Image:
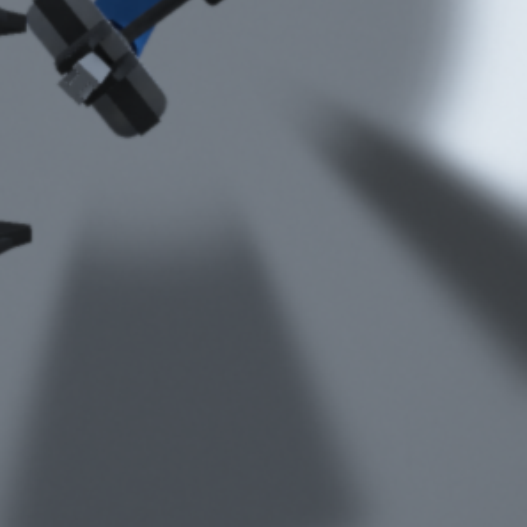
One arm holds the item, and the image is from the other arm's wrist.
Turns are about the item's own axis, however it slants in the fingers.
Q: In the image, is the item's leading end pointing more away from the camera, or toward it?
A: toward
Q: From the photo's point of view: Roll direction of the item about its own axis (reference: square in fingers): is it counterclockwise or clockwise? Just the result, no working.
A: counterclockwise
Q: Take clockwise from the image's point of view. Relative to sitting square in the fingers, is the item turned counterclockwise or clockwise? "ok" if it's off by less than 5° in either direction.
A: counterclockwise
